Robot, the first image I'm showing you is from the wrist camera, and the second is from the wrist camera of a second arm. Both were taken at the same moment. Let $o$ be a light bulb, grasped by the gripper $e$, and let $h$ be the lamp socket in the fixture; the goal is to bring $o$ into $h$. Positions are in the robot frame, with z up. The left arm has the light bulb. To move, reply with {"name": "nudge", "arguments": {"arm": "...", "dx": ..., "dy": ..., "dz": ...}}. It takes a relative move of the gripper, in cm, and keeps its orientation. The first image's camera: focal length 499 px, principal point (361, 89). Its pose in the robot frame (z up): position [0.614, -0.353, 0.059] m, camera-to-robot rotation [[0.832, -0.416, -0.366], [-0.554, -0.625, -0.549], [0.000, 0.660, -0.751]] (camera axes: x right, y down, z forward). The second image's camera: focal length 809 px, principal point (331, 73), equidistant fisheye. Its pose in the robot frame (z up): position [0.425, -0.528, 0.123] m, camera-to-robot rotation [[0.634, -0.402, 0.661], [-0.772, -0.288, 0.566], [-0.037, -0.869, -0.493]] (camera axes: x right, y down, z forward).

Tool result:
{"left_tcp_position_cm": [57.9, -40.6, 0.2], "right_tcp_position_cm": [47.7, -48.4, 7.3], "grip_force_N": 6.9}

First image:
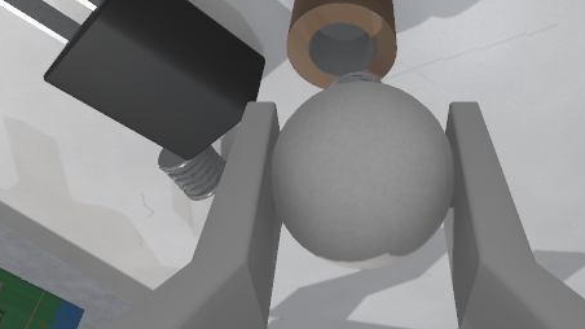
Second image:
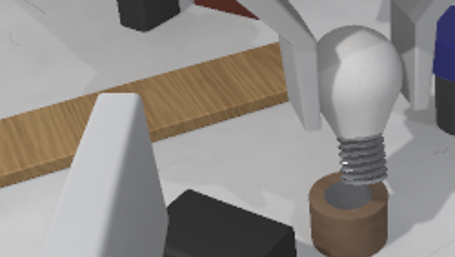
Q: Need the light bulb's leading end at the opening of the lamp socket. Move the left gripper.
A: {"name": "nudge", "arguments": {"arm": "left", "dx": 0.1, "dy": 0.7, "dz": -0.9}}
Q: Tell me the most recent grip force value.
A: 6.9 N
